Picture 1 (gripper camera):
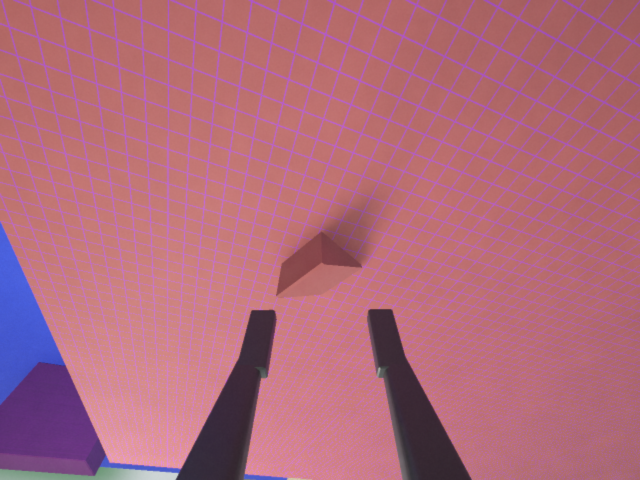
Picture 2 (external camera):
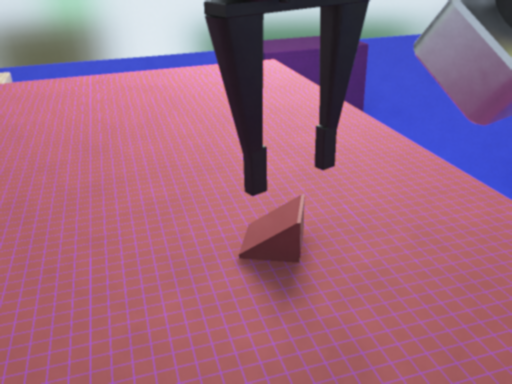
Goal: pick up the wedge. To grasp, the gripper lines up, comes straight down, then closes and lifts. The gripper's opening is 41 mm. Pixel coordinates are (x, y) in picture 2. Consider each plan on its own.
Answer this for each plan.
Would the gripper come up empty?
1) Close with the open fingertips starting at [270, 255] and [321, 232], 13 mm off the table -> Yes.
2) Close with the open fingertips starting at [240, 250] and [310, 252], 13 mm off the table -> Yes.
